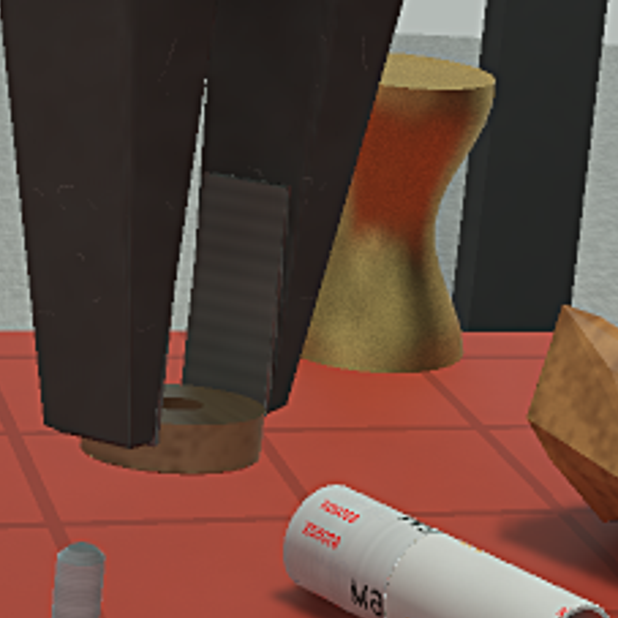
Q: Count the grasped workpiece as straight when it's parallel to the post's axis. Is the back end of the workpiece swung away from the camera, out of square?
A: Yes
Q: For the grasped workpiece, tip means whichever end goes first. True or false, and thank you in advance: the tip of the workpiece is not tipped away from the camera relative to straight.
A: True
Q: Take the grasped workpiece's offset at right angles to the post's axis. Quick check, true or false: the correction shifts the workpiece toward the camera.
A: True
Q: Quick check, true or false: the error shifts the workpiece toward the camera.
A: False
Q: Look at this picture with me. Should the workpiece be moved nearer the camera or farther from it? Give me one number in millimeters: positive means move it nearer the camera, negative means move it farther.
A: +2.0 mm
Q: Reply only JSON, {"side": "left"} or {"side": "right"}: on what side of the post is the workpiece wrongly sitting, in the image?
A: {"side": "right"}
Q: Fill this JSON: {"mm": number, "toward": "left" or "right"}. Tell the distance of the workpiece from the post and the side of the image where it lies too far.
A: {"mm": 11.0, "toward": "right"}
